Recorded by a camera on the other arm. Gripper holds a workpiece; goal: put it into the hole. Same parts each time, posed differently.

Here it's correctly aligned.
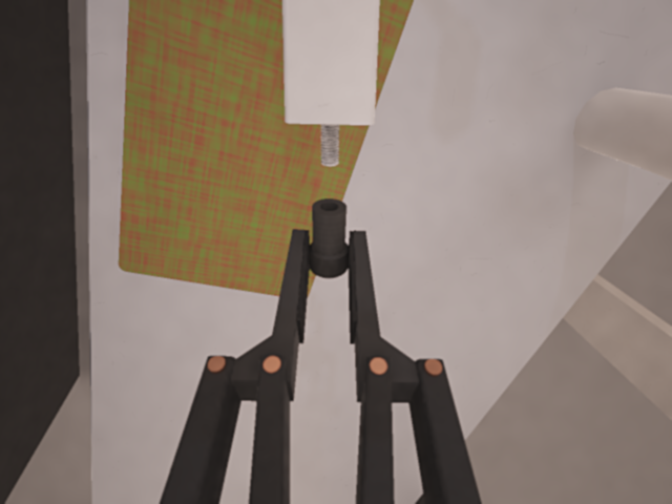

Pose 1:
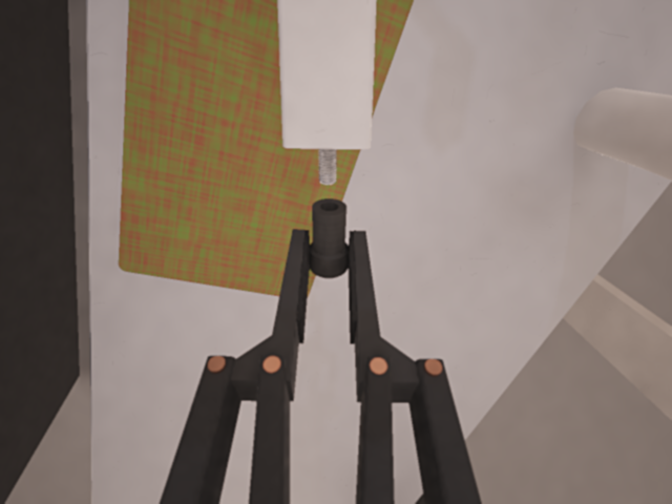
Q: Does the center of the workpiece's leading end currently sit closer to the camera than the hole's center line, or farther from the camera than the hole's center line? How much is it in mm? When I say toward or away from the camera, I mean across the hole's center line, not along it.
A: closer, 1.8 mm
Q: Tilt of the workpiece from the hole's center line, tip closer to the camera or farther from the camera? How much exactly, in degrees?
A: farther, 2°
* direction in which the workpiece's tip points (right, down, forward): [-0.02, 0.79, 0.62]

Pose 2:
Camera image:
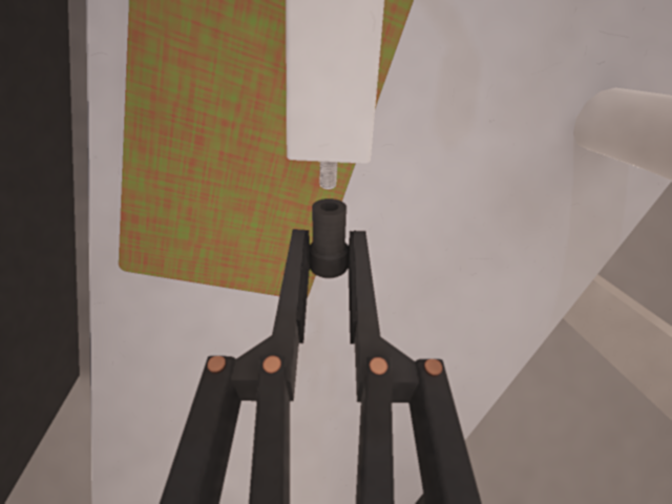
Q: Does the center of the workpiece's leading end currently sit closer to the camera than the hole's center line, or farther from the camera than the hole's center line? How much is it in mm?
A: farther, 2.5 mm
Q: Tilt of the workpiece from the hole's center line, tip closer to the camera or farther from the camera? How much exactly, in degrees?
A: farther, 8°
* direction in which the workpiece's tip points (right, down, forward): [-0.05, 0.72, 0.69]

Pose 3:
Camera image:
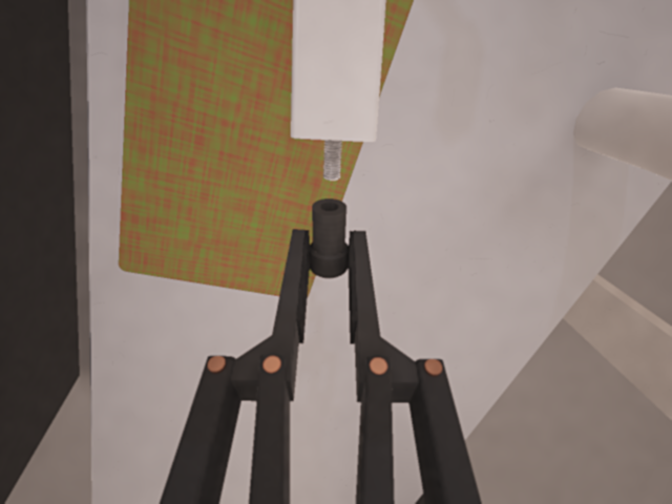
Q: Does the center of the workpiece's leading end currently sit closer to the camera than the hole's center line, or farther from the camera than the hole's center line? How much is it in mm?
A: farther, 1.0 mm
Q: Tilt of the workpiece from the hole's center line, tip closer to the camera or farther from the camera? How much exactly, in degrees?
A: closer, 3°
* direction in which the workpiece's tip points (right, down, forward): [-0.05, 0.83, 0.55]

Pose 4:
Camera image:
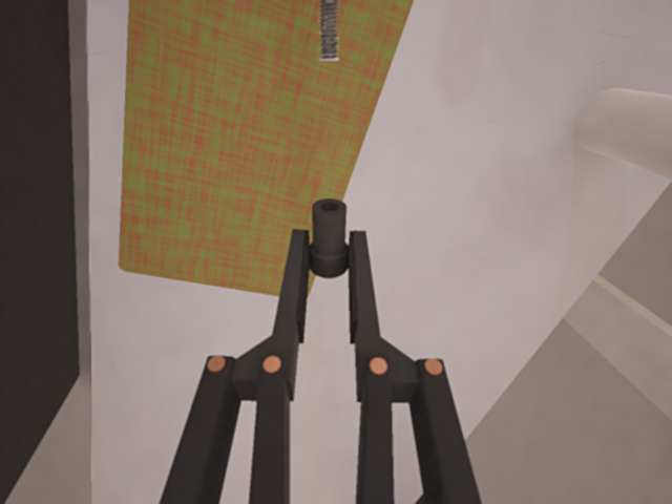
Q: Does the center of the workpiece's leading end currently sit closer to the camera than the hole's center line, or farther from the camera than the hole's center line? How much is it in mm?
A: farther, 2.9 mm
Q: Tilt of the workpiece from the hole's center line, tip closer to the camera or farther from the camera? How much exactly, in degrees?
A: closer, 4°
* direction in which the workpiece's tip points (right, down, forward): [0.01, 0.85, 0.53]

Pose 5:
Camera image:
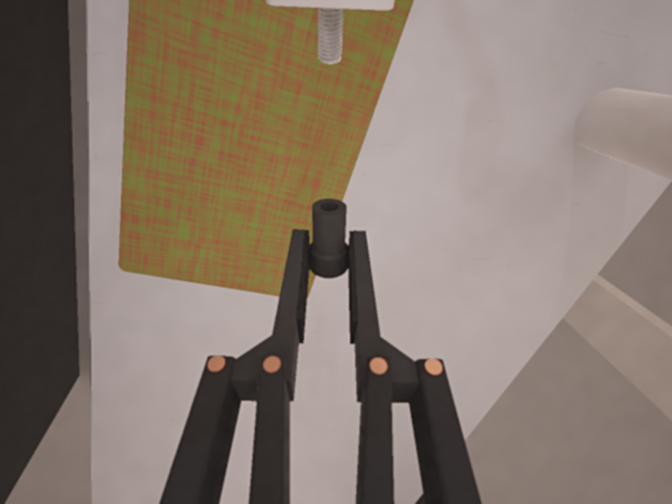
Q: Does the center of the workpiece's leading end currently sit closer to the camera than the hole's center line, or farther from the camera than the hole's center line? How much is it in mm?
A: closer, 11.2 mm
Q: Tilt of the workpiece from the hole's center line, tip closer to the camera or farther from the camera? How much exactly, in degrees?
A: farther, 21°
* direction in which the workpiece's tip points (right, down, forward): [-0.03, 0.54, 0.84]
